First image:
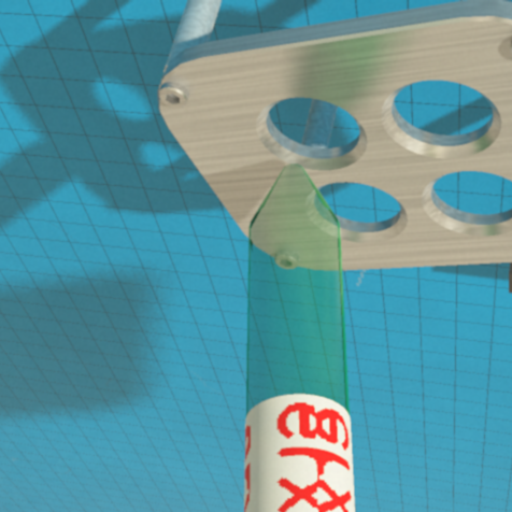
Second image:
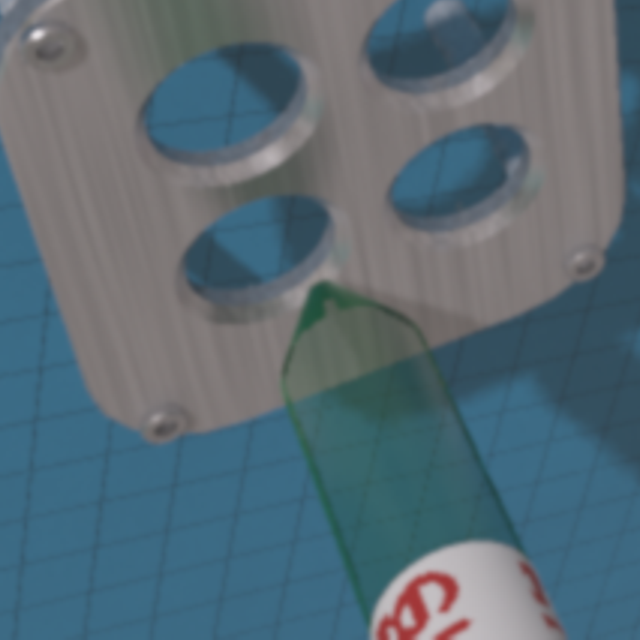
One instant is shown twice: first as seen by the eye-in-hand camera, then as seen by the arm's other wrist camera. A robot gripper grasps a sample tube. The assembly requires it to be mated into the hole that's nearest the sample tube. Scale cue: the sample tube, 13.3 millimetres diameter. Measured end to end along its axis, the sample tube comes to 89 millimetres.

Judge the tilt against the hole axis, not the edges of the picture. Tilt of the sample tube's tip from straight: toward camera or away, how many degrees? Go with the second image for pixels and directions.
Away, 14°
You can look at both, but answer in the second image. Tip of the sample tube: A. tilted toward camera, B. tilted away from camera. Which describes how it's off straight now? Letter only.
B
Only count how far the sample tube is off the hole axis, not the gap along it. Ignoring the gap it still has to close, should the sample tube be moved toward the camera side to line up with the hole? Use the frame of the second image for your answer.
Yes
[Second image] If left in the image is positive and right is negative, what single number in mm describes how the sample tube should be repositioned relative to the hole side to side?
+3.6 mm
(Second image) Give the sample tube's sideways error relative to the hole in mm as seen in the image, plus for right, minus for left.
+3.6 mm
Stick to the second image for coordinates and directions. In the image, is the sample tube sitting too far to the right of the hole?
Yes
